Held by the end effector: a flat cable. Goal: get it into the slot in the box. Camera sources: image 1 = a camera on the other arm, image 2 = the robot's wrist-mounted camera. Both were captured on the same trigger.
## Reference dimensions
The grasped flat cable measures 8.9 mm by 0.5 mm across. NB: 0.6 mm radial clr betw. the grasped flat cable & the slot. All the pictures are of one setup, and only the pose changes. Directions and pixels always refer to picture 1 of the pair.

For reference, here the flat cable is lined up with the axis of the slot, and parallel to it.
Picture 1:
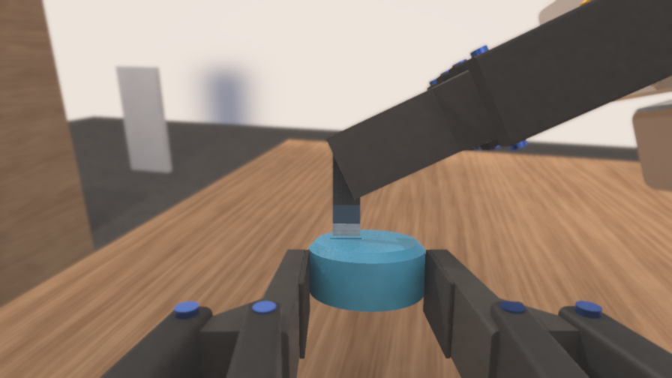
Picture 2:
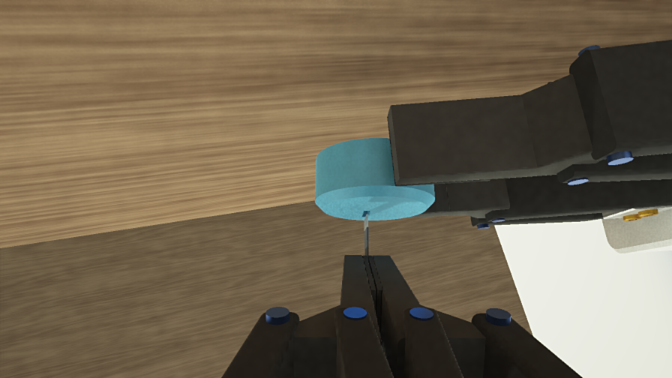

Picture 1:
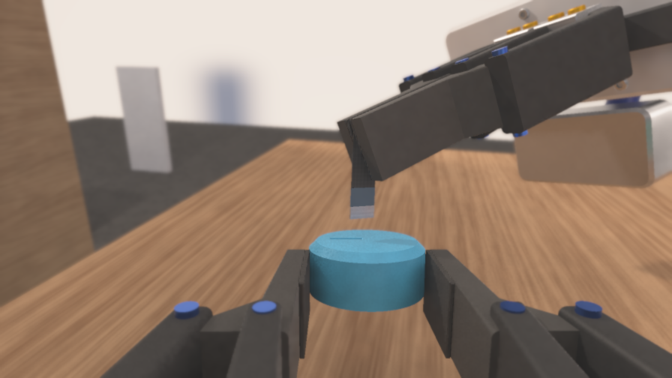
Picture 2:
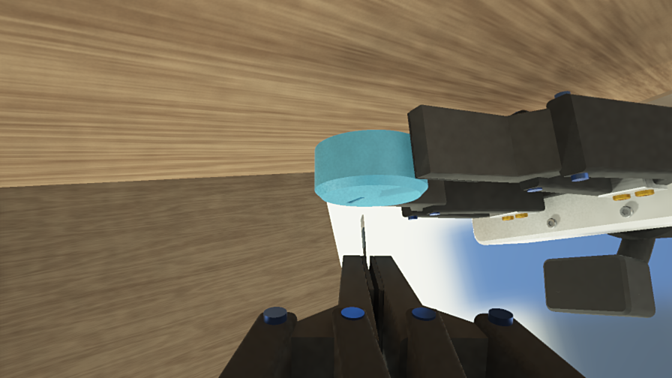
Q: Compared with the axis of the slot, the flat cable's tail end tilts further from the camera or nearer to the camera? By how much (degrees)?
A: nearer, 2°

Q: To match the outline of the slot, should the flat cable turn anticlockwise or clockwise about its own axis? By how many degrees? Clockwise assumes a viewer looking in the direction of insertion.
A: clockwise, 28°

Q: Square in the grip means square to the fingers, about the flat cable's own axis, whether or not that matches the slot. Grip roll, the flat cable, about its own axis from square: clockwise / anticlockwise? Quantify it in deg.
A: anticlockwise, 1°

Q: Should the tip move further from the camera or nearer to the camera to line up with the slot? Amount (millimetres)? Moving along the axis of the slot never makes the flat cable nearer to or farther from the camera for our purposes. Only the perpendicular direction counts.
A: nearer, 1.1 mm

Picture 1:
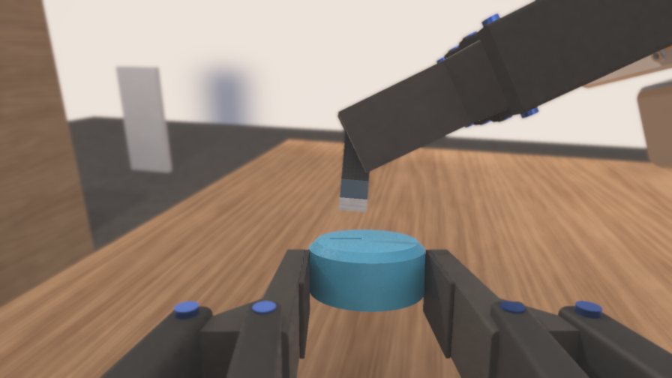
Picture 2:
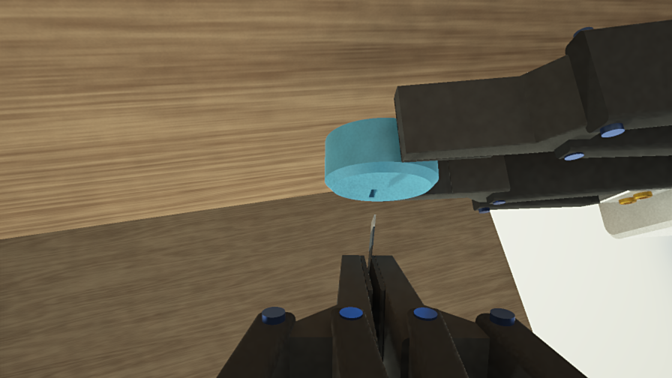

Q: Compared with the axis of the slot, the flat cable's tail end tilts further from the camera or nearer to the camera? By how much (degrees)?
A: further, 7°

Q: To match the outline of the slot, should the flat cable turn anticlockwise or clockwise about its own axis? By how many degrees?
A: 0°

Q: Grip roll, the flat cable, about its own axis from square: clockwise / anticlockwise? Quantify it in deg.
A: 0°

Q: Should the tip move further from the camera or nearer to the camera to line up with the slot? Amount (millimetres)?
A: nearer, 0.3 mm

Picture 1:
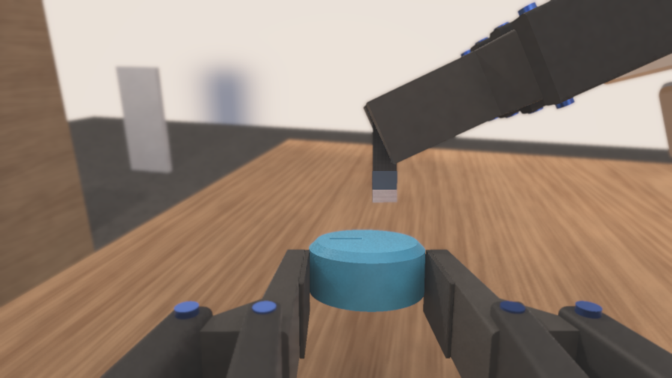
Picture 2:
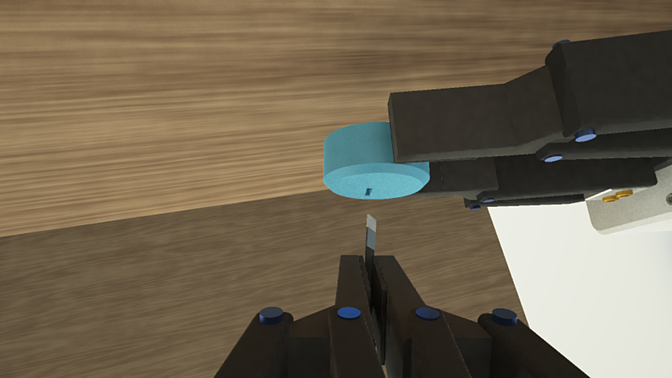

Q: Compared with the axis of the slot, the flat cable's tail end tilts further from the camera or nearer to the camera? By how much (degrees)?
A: further, 4°

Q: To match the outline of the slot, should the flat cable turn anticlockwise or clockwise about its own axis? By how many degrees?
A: clockwise, 22°

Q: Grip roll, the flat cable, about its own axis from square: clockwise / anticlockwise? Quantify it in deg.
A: anticlockwise, 22°

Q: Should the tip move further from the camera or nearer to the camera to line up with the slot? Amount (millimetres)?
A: nearer, 1.3 mm
